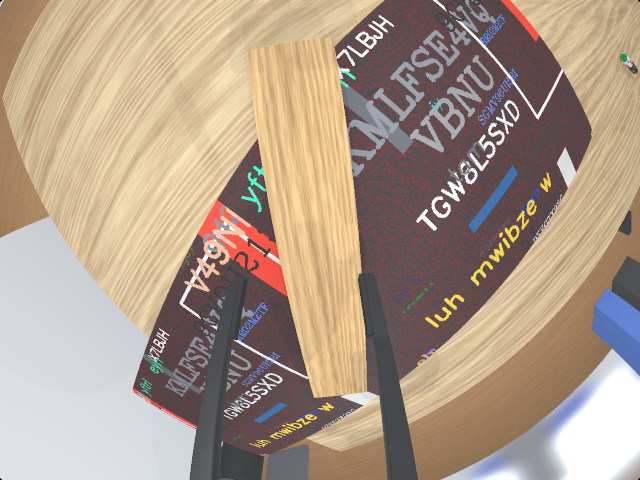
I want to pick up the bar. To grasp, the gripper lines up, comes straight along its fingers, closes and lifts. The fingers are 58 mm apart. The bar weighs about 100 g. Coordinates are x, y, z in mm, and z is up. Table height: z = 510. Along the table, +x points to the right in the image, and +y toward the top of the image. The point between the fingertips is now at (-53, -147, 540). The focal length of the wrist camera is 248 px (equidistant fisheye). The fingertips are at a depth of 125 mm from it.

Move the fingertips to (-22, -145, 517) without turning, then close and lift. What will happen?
A finger hits the bar on the way in.

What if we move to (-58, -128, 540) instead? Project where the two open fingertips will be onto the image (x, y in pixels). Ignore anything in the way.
(232, 246) and (349, 241)

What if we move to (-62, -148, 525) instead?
(238, 269) and (337, 266)

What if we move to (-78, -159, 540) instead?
(206, 297) and (307, 297)

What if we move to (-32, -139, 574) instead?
(273, 305) and (422, 296)
